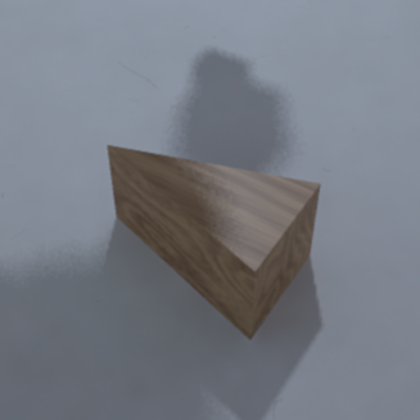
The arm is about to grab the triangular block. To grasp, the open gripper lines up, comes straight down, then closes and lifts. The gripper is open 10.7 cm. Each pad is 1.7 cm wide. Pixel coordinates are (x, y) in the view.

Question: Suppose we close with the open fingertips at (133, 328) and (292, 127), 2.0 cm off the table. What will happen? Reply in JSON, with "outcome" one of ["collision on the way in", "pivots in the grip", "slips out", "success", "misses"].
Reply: {"outcome": "success"}
